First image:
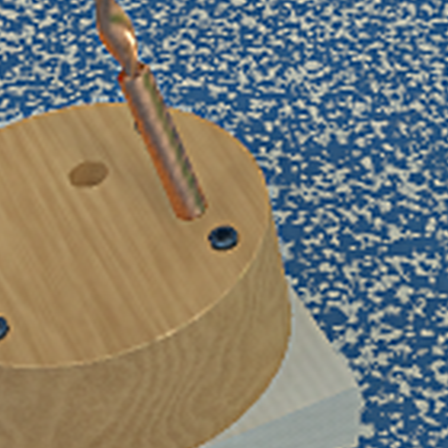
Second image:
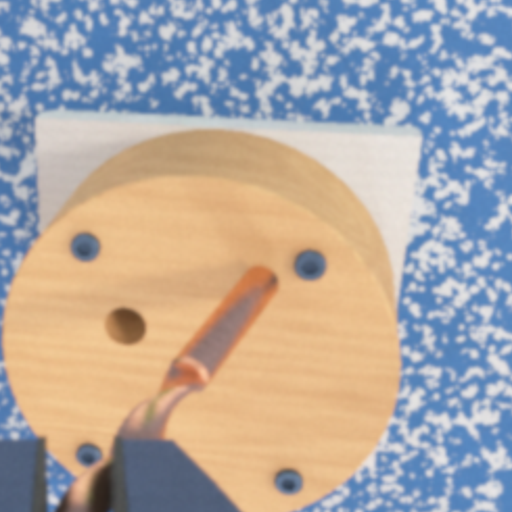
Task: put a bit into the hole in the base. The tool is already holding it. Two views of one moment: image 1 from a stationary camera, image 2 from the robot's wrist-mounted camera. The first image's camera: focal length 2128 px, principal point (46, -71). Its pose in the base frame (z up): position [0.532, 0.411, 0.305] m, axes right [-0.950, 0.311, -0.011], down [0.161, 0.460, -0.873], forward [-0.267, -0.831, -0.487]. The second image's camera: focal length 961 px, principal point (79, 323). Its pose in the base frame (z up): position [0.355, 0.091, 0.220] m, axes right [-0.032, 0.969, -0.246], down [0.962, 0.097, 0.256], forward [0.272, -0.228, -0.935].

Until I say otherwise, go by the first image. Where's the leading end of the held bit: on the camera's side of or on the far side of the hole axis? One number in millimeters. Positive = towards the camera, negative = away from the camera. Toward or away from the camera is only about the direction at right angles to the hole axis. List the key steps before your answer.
The first image: leading end at (192, 212), hole at (88, 174)
The second image: leading end at (262, 280), hole at (125, 326)
Let g be the gap along the axis, d the offset away from the first image's camera, and s the offset to the right in the first image
s ≈ 19.5 mm
In the first image it looks -13.0 mm out along the axis: 0.78 g + 0.63 d - 0.02 s = -13.0
In the second image it looks 20.0 mm across the axis (right is positive): -0.99 d - 0.17 s = 20.0
Solving: g = 2.9 mm, d = -23.6 mm
Final answer: 23.6
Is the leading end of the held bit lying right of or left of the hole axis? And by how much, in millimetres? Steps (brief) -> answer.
Leading end at (192, 212), hole at (88, 174)
Gap along the axis ≈ 2.7 mm
Pushed straight in, it lands at (195, 222)
Its miss has a component of 92.1 px right
Scale that way ≈ 4.73 px/mm
Offset = 92.1 / 4.73 = 19.5 mm
Final answer: right, 19.5 mm
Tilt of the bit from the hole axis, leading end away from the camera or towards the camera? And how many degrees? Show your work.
If it were straight, the bit would be seen about 50° from end-on
It's seen about 64° from end-on
Its tail end leans 64 - 50 = 14° away from the camera, so its leading end points towards the camera
Final answer: towards, 14°
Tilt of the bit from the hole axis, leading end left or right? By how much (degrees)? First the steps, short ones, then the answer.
Leading end at (192, 212)
30 mm back along its center line: (140, 88)
If it were straight, that would be at (167, 99)
The difference has a component of 23.2 px left
At about 4.99 px/mm, that's 23.2 / 4.99 = 4.6 mm
Its tail end leans asin(4.6 / 30) = 9° that way, so its leading end points right
Final answer: right, 9°
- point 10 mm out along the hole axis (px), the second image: (114, 349)
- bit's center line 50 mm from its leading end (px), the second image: (144, 431)
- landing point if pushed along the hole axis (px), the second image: (263, 274)
